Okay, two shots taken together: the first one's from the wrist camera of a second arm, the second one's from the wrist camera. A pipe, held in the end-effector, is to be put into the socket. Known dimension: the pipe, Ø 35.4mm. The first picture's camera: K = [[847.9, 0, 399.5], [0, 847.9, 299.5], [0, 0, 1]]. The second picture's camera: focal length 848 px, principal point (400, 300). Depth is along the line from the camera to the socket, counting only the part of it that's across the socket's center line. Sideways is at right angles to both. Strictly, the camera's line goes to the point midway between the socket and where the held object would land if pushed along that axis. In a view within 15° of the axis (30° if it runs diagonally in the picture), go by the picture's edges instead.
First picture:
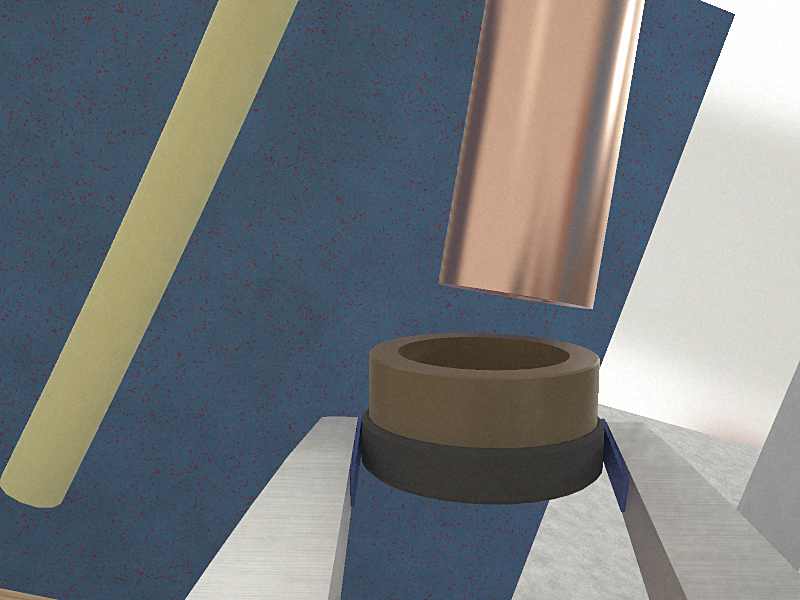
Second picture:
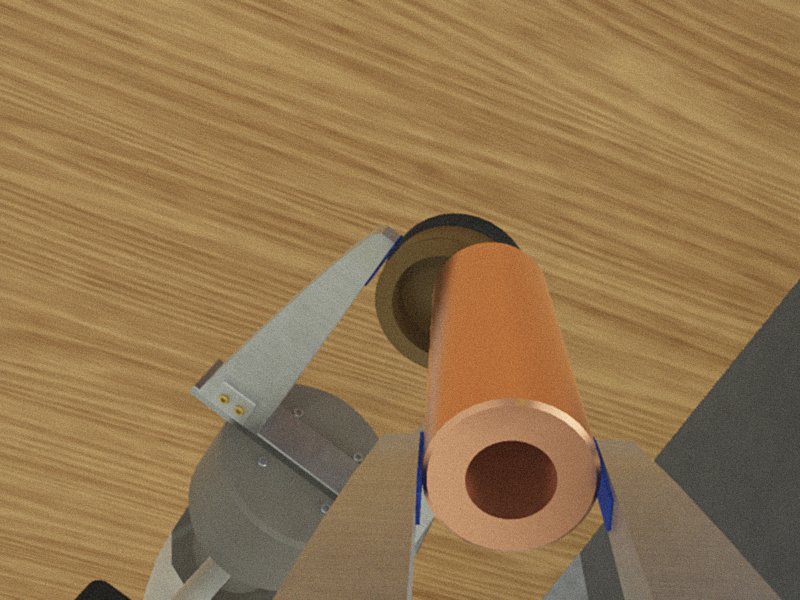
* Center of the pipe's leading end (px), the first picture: (514, 296)
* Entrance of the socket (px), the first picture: (483, 352)
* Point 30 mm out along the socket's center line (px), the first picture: (486, 208)
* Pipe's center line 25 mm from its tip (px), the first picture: (532, 188)
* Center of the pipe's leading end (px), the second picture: (489, 297)
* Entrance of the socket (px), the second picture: (444, 307)
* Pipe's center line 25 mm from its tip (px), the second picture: (493, 328)
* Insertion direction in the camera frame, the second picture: [0.26, -0.37, 0.89]
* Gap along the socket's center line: 10 mm
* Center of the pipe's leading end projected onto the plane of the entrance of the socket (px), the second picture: (494, 285)
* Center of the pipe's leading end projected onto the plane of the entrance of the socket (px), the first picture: (513, 338)

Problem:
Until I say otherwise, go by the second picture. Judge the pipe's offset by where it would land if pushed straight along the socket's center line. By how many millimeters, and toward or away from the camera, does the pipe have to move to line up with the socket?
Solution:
15 mm away from the camera.

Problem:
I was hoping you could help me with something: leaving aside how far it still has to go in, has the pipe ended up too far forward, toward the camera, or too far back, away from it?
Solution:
forward

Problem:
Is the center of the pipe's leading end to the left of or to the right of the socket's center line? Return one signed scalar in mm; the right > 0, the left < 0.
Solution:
11

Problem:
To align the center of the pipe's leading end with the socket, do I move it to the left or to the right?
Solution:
Left

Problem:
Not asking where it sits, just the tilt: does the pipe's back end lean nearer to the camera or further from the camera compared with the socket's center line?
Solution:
Nearer
